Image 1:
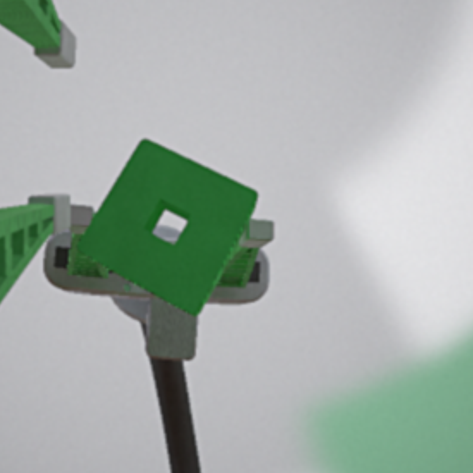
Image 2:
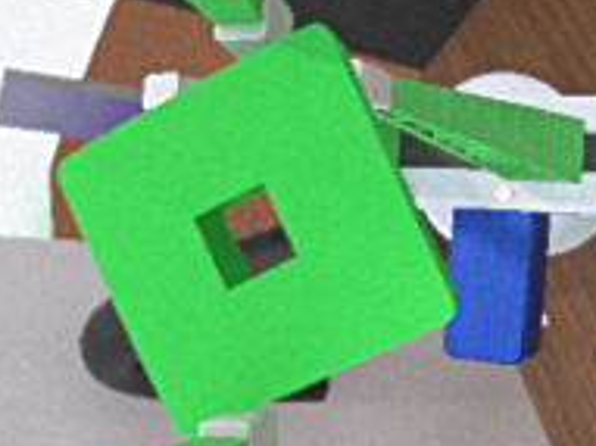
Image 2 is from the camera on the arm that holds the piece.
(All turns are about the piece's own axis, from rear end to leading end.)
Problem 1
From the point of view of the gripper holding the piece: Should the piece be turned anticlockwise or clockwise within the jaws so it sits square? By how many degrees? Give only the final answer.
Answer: Clockwise, 25 degrees
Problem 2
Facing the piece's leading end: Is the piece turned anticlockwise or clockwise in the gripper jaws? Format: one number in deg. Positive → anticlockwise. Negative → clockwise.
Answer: -25
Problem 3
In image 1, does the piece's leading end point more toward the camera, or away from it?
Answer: Toward
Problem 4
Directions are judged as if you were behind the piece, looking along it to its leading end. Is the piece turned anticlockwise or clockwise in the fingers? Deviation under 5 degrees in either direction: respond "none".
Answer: Anticlockwise
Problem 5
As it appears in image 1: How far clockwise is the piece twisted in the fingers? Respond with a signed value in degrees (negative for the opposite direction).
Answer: 25
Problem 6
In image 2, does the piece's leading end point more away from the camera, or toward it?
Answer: Away
